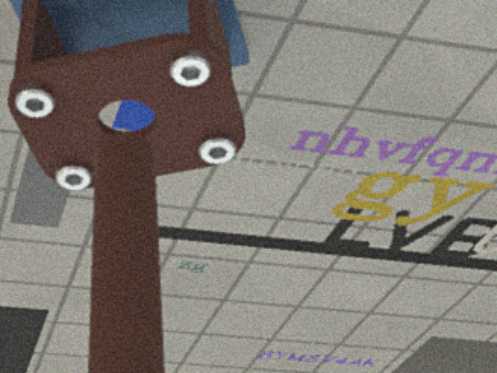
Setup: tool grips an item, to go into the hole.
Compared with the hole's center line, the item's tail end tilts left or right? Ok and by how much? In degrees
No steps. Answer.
1° right
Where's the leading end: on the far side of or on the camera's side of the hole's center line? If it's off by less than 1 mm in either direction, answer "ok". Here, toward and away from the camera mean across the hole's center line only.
camera's side
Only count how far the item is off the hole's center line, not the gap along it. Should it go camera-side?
No.
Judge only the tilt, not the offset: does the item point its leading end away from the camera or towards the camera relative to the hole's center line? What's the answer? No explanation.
away
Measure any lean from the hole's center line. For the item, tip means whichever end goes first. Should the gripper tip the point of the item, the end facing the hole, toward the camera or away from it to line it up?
Toward the camera
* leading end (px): (125, 156)
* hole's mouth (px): (126, 120)
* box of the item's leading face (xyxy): [95, 132, 154, 179]
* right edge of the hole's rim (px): (155, 121)
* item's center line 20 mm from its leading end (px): (125, 244)
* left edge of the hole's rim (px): (97, 120)
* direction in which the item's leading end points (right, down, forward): [-0.01, -0.63, 0.78]
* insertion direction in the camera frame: [0.01, -0.76, 0.65]
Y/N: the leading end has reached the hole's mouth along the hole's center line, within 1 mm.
no
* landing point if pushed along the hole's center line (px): (125, 89)
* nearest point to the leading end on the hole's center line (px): (126, 187)
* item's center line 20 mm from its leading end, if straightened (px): (123, 262)
